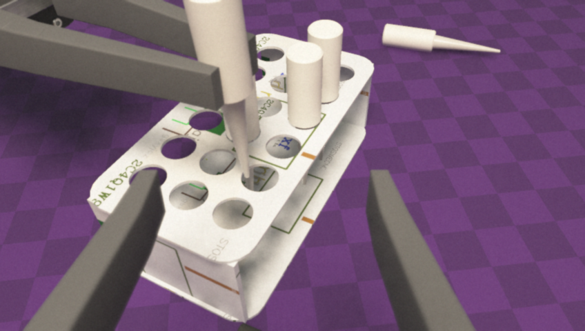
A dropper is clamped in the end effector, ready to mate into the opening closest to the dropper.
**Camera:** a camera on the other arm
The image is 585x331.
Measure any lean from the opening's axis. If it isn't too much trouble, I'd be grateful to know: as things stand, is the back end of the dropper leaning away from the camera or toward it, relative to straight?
Toward

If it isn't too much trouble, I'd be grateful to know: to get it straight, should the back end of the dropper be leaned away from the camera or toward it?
Away

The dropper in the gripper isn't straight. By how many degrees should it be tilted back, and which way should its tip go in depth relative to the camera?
4.6°, tip toward the camera

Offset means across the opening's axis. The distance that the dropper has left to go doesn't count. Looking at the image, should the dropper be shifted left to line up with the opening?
No

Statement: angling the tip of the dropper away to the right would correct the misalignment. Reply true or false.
false

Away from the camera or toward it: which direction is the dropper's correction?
Away from the camera.
